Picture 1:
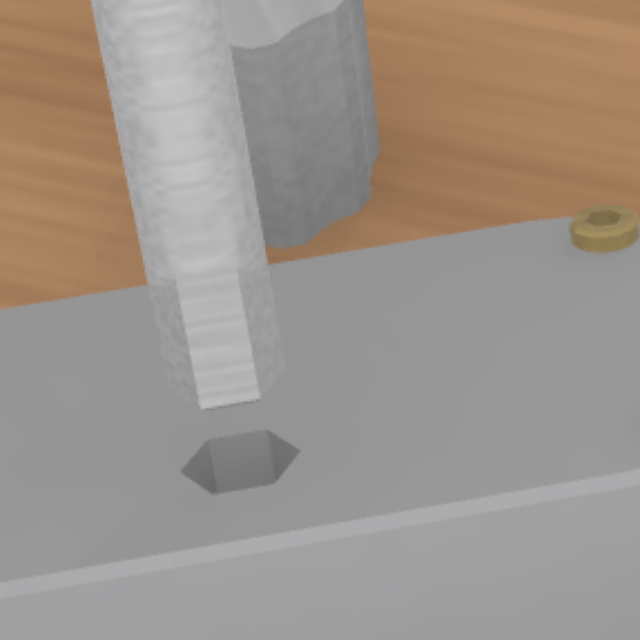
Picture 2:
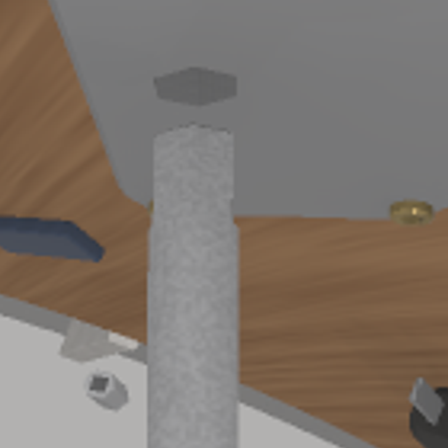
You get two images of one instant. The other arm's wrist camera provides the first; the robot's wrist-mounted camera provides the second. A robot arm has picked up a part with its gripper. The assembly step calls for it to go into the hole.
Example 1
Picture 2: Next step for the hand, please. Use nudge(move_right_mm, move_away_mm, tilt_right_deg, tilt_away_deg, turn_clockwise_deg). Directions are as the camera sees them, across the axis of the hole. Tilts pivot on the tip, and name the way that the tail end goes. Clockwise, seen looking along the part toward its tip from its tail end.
nudge(0.0, -0.2, 0, 0, 0)
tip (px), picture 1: (228, 384)
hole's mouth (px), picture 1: (240, 461)
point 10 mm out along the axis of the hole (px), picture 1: (216, 332)
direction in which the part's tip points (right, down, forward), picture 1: [0.11, 0.88, 0.46]
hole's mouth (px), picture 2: (196, 87)
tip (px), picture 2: (195, 139)
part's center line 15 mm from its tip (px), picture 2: (193, 279)
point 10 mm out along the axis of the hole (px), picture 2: (195, 174)
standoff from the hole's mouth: 6.0 mm
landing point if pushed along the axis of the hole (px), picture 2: (196, 88)
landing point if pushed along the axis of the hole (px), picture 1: (242, 461)
